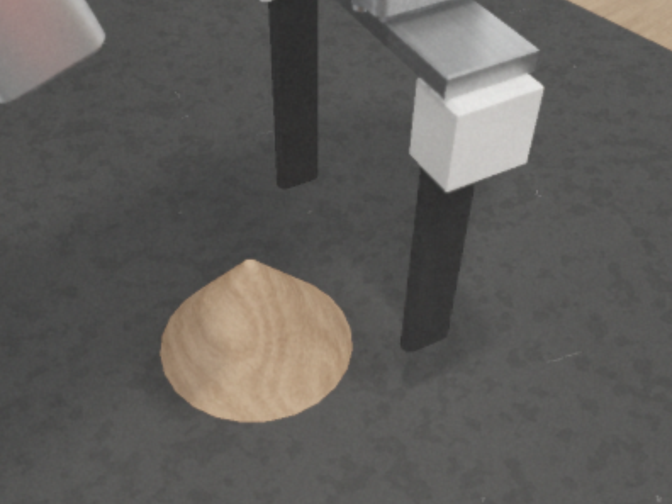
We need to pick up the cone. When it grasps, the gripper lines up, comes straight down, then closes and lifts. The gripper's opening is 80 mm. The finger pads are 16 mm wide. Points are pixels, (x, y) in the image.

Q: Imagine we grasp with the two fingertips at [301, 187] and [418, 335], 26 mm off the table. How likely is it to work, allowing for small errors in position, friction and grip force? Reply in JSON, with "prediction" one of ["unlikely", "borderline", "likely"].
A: {"prediction": "unlikely"}
